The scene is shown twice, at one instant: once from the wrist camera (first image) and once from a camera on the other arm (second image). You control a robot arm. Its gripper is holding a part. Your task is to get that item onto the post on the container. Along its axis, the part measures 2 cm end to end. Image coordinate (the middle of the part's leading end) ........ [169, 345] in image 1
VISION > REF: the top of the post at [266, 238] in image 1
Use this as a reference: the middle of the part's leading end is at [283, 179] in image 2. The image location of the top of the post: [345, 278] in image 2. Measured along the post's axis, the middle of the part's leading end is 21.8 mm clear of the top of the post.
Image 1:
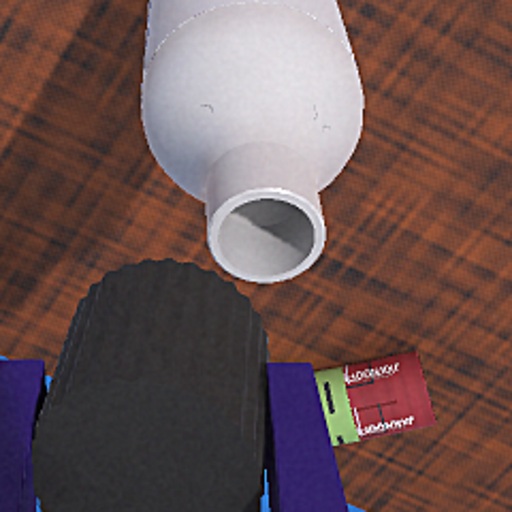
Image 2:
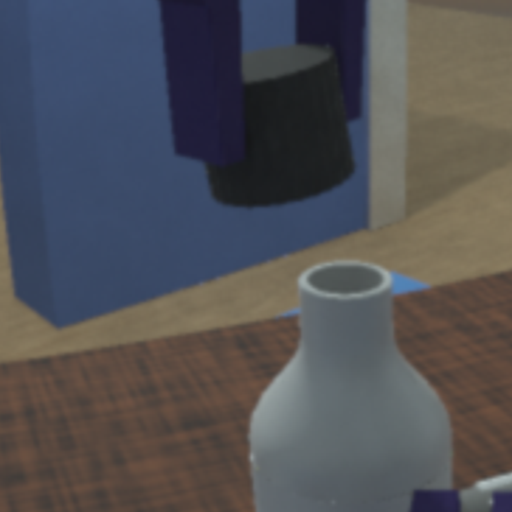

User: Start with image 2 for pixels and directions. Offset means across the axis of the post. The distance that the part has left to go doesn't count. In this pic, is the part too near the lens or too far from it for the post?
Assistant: Too near
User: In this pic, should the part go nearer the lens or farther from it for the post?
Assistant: Farther
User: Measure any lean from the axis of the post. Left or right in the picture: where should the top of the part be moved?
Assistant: Right
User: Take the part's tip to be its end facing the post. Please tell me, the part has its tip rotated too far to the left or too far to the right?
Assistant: Too far to the right.
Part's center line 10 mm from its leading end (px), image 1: [157, 407]
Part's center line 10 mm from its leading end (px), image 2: [271, 122]
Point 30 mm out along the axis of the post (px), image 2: [342, 117]
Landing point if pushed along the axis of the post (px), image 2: [287, 301]
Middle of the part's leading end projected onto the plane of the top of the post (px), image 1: [171, 224]
